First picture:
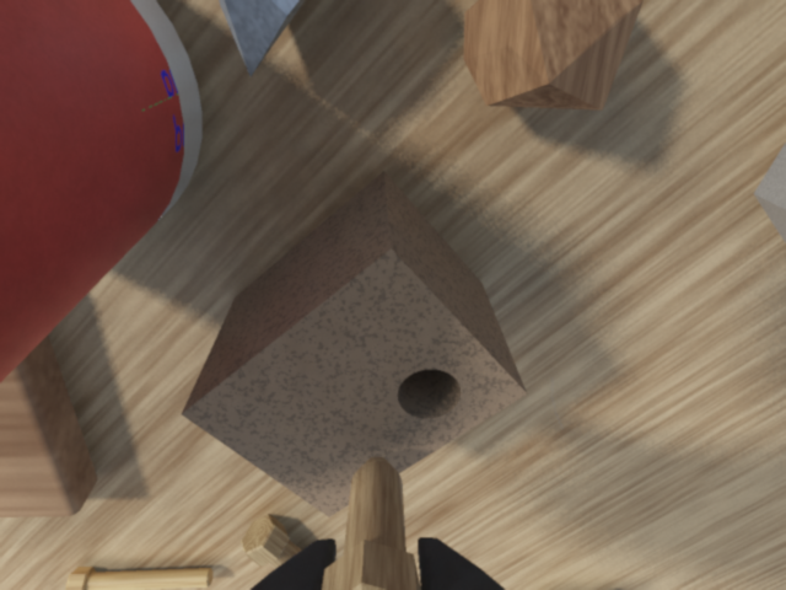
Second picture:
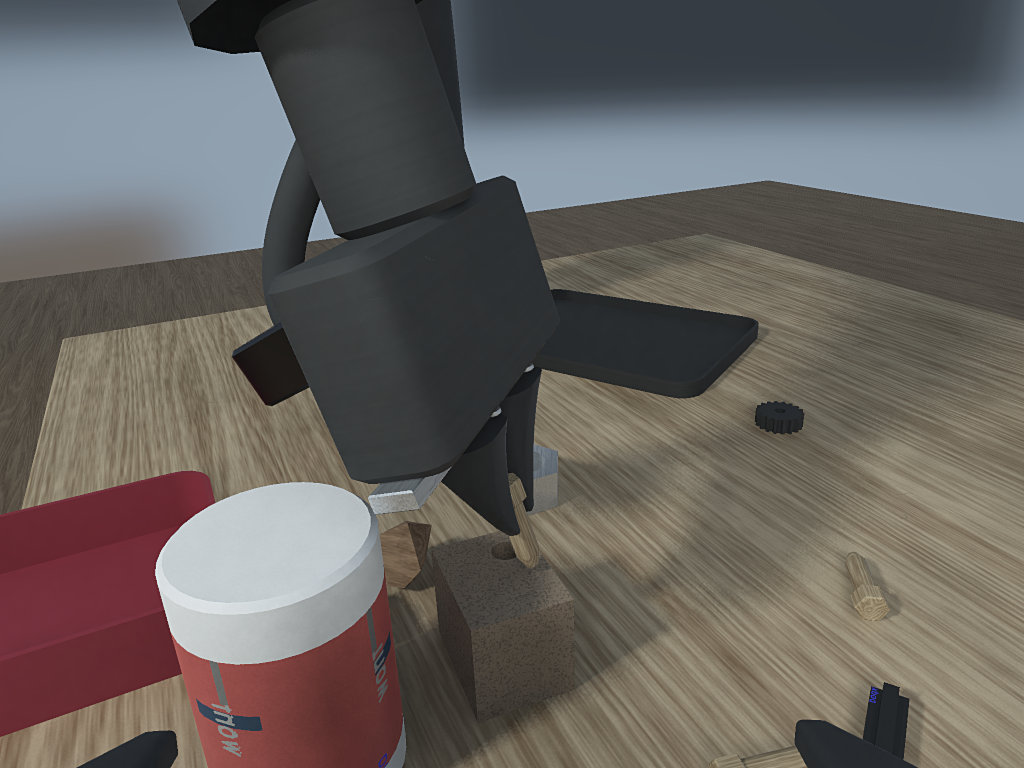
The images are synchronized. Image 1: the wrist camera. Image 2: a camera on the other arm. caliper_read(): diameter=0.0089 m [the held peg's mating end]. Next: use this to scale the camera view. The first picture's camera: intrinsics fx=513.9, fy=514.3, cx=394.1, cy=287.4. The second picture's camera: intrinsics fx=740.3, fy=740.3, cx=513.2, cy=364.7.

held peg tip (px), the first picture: [377, 468]
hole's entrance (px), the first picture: [429, 394]
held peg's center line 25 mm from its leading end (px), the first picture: [374, 571]
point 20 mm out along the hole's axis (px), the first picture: [443, 488]
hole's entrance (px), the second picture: [505, 550]
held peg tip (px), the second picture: [532, 563]
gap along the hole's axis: 3.9 mm
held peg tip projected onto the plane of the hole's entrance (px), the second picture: [532, 572]
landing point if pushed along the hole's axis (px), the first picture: [376, 452]

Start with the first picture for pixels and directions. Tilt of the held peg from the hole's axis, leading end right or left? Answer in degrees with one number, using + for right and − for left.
0.2

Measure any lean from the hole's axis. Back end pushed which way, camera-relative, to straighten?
Away from the camera.

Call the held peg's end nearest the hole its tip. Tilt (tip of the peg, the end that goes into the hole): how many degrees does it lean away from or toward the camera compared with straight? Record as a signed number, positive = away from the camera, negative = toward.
16.6°

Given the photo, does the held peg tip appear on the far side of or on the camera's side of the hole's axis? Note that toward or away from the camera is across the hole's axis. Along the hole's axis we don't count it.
far side

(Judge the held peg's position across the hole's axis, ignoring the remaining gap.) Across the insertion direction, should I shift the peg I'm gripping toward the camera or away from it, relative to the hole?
I should shift it toward the camera.

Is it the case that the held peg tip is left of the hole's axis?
yes
